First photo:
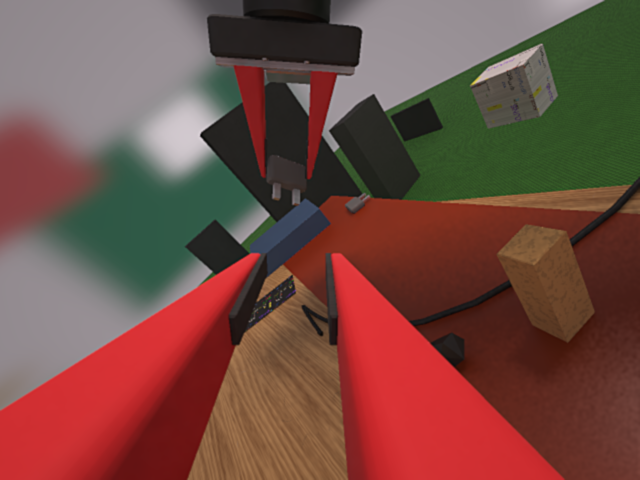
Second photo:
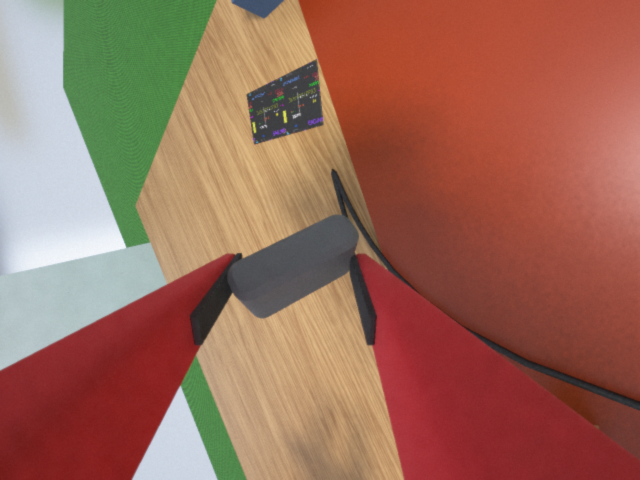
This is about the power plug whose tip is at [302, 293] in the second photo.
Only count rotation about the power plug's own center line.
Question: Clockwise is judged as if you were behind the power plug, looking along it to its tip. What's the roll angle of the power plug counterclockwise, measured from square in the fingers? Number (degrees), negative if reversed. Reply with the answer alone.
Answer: 29.5

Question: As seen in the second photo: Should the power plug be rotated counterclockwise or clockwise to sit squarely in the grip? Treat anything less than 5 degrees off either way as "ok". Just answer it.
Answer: clockwise

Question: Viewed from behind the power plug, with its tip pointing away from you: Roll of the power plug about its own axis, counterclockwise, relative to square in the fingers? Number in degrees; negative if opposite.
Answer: 29.5

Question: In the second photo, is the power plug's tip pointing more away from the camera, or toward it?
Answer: away
